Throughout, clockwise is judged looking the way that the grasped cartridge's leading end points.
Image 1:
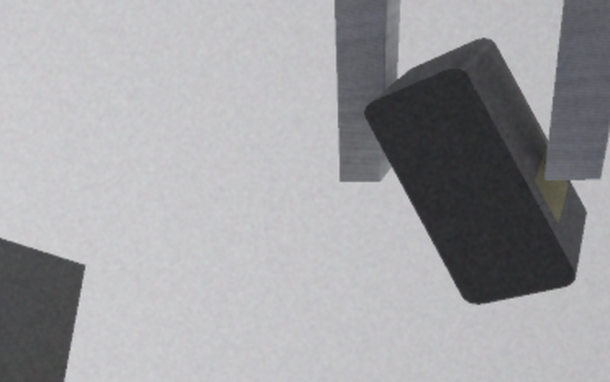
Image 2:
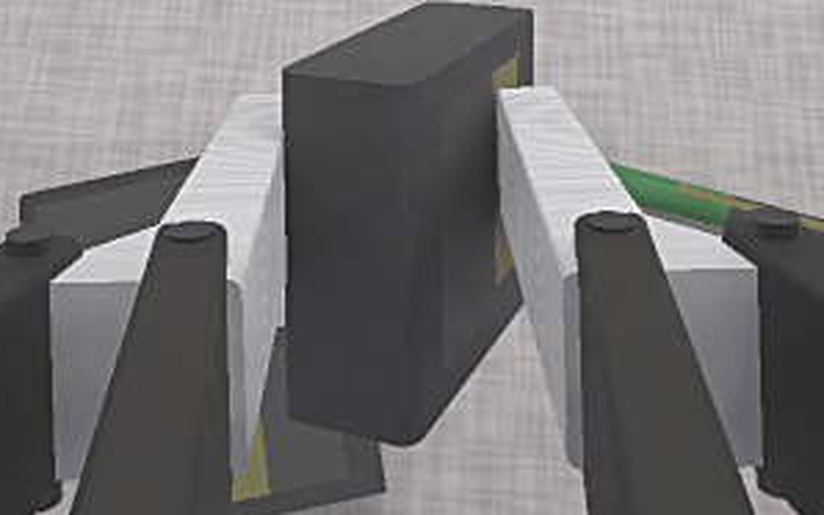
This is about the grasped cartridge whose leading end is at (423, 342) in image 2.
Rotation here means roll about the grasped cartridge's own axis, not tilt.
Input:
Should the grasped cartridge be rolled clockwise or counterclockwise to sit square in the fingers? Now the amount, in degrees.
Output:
Counterclockwise, 24°

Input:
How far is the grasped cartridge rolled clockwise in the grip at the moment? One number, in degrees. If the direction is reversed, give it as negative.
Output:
+24
